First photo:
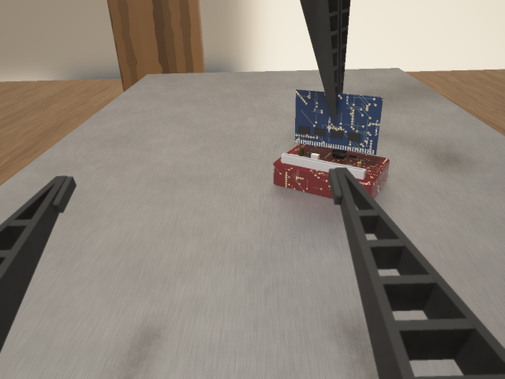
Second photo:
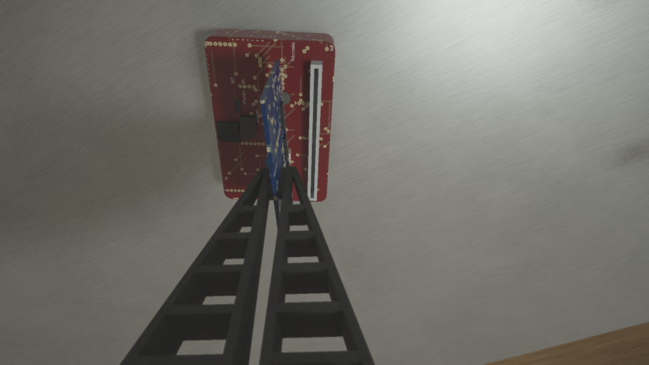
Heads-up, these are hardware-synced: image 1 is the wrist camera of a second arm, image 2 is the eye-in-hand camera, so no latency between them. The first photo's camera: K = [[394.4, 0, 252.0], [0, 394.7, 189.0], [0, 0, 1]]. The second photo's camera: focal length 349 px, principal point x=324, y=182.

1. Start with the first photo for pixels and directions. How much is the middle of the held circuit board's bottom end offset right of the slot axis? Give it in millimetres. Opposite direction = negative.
9.2

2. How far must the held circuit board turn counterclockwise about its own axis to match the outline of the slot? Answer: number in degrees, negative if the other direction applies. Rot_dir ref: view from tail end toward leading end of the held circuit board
-4

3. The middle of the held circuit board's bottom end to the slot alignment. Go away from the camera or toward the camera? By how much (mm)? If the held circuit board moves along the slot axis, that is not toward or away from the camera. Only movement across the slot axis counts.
Toward, 10.5 mm

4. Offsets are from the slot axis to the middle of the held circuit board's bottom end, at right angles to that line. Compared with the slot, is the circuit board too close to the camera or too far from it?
Too far
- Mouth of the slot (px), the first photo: x=321, y=161
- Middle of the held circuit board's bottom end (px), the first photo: x=333, y=148
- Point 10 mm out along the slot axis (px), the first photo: x=322, y=150
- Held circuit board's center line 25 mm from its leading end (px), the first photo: x=335, y=119
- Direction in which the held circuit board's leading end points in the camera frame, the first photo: [0.03, 0.88, 0.47]
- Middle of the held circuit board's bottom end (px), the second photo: x=285, y=137
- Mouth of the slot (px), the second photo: x=314, y=140
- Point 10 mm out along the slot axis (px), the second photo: x=313, y=150
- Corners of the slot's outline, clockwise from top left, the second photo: x=314, y=70, x=318, y=71, x=313, y=196, x=310, y=196
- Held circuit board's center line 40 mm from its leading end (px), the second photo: x=276, y=185
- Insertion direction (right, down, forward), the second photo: [-0.01, -0.55, 0.84]
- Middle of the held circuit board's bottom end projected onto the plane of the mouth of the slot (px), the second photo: x=286, y=130
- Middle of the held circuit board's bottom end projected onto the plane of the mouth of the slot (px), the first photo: x=333, y=157
